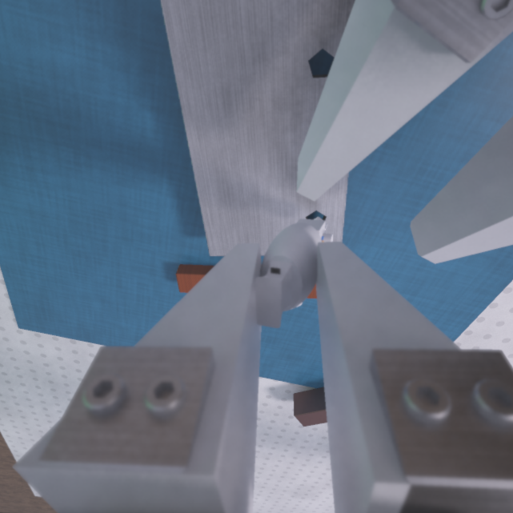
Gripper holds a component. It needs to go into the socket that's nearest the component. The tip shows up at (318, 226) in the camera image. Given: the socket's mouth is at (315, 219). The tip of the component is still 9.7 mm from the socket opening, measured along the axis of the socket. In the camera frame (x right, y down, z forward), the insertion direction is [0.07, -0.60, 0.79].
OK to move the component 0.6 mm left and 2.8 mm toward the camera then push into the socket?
No. That move goes the wrong way. Swing the component's tail end 11° right and 21° away from the camera, pivoting on its tip. Move the component 0.6 mm left and 2.8 mm away from the camera. Then slide it straight in.
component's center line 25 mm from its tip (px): (307, 242)
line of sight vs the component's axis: 17°
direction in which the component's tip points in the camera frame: [0.32, -0.30, 0.90]
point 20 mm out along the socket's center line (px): (318, 245)
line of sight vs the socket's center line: 33°
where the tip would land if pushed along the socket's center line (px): (316, 214)
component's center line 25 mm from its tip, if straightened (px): (322, 262)
